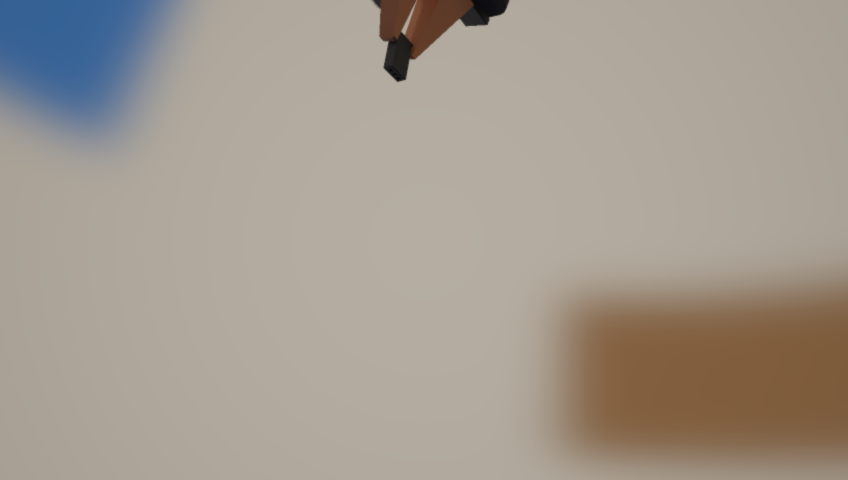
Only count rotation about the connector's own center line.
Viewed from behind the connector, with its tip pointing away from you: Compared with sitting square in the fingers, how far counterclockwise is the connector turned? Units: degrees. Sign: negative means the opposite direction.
0
